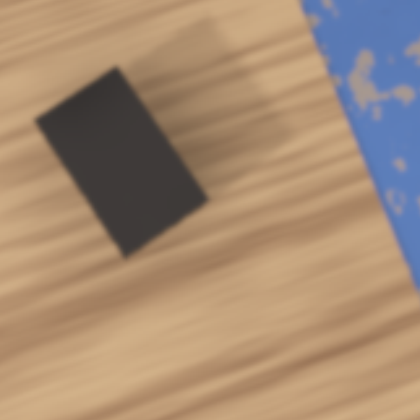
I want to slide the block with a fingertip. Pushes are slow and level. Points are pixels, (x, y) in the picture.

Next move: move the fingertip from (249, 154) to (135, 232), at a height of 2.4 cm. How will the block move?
It slides, and turns clockwise by about 50° (seen from above).
